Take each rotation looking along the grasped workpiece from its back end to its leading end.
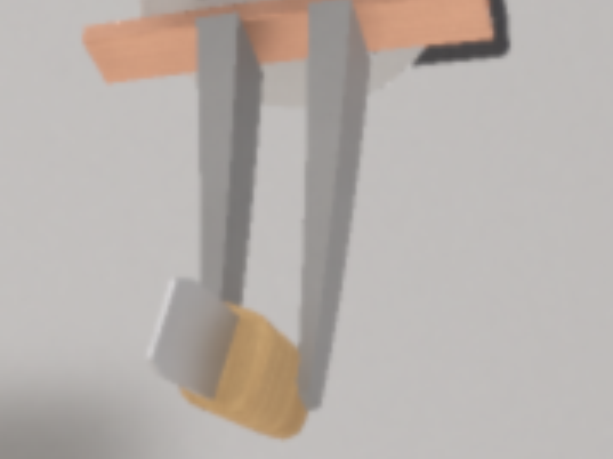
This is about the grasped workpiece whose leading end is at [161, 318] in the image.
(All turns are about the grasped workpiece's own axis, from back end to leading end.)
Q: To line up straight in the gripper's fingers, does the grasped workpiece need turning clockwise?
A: Yes
